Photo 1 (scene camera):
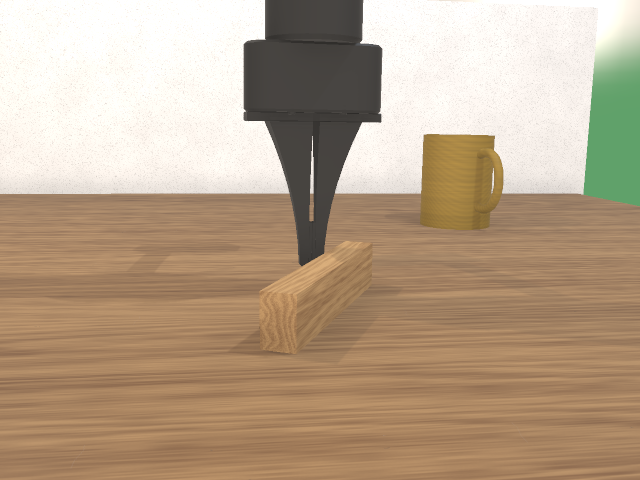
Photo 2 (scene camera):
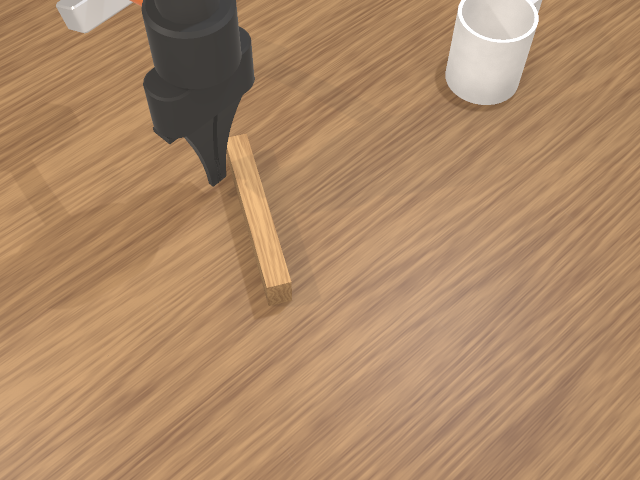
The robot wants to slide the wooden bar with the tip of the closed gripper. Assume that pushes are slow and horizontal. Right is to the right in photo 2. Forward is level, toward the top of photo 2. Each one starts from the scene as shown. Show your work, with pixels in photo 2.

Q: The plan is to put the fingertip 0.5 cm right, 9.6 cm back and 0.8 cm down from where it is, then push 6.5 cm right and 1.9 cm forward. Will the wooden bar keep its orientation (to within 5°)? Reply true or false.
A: Center of mass: (257, 216)
Path: (217, 280) to (296, 261)
Looking along the push, its line passes 5.0 cm right of the center of mass.
Pushing on the right turns it counterclockwise.
Answer: false

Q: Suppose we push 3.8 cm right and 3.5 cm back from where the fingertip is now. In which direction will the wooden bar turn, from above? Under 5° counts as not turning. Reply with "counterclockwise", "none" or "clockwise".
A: Center of mass: (257, 216)
Path: (217, 180) to (259, 214)
Looking along the push, its line passes 0.2 cm left of the center of mass.
The fingertip meets that side 59° from head-on, so it slides along it, and the force ends up left of the center of mass.
That turns it clockwise.
Answer: clockwise

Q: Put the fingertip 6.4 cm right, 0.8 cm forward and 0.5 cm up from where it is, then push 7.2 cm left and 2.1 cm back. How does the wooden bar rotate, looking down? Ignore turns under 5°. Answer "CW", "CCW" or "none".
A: Center of mass: (257, 216)
Path: (291, 170) to (207, 189)
Looking along the push, its line passes 3.4 cm right of the center of mass.
Pushing on the right turns it counterclockwise.
Answer: CCW

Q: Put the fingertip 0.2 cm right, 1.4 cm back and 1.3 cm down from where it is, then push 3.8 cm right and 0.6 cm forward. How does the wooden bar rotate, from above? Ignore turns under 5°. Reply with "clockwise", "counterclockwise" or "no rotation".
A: Center of mass: (257, 216)
Path: (220, 202) to (263, 196)
Looking along the push, its line passes 2.6 cm left of the center of mass.
Pushing on the left turns it clockwise.
Answer: clockwise

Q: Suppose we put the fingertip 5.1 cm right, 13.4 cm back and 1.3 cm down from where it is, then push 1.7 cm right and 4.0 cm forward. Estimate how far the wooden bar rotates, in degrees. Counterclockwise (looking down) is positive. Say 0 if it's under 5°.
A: Center of mass: (257, 216)
Path: (271, 324) to (292, 281)
Looking along the push, its line passes 5.2 cm right of the center of mass.
Pushing on the right turns it counterclockwise.
Answer: 11
